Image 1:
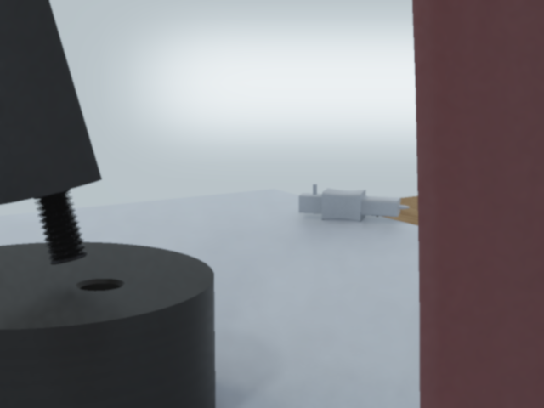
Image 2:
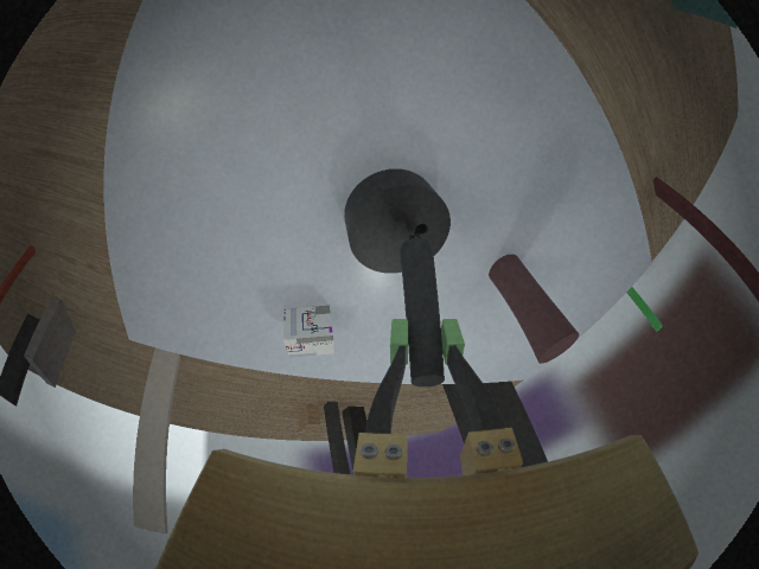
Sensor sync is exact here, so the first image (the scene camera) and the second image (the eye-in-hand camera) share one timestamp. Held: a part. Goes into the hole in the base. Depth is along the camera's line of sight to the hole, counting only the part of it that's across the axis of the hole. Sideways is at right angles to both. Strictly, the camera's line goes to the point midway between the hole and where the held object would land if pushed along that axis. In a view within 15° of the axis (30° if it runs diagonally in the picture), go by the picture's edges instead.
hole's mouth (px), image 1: x=100, y=284
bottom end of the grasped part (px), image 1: x=69, y=259
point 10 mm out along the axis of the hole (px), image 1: x=99, y=246
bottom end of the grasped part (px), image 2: x=414, y=236
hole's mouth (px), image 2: x=421, y=229
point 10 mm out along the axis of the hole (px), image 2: x=425, y=236
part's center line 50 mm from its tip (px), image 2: x=419, y=280
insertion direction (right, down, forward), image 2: [-0.23, -0.68, 0.70]
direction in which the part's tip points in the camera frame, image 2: [0.01, -0.73, 0.68]
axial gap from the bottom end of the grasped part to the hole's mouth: 6 mm
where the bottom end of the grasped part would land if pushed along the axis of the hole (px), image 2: x=412, y=232
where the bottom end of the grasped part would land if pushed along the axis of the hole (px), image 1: x=69, y=283
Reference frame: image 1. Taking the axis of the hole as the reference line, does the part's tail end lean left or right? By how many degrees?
left, 12°
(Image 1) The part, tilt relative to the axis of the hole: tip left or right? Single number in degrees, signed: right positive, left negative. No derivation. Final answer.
12
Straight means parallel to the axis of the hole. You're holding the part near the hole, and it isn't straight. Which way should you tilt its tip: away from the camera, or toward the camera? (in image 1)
away
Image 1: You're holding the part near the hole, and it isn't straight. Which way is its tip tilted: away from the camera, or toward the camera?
toward
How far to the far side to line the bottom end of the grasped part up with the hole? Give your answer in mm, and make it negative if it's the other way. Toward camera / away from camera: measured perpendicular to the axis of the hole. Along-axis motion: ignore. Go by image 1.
-3
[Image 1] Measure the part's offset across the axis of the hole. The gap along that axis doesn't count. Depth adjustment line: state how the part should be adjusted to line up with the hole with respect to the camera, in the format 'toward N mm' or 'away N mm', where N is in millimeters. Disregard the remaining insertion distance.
toward 3 mm
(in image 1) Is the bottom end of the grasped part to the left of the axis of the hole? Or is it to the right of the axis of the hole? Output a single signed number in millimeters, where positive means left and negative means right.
8
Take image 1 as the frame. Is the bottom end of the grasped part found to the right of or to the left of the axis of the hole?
left
